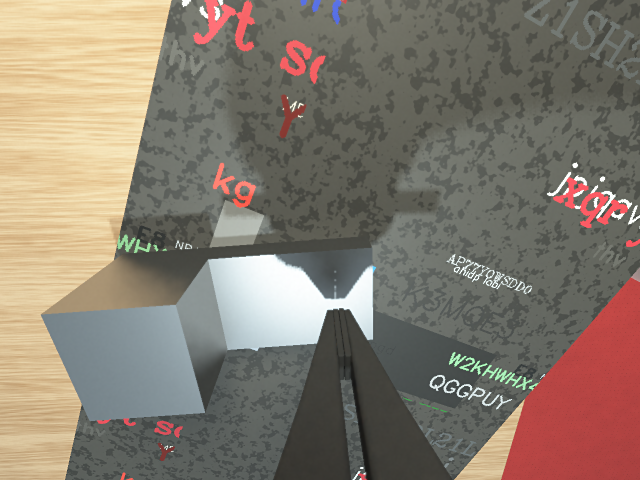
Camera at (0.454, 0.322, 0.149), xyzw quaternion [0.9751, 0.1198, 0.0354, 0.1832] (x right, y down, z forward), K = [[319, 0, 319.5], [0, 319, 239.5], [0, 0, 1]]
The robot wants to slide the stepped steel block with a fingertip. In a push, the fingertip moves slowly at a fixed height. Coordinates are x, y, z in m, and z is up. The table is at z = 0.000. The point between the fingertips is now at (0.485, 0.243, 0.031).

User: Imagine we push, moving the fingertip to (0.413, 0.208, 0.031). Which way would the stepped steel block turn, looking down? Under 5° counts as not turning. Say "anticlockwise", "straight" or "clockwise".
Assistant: clockwise

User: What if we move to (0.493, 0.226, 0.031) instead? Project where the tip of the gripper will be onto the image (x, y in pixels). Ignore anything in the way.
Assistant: (344, 352)

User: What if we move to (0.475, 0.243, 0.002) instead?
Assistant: (314, 281)

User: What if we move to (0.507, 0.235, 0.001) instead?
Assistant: (367, 305)

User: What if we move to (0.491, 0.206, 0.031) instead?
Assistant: (329, 384)

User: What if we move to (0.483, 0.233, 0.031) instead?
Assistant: (327, 336)
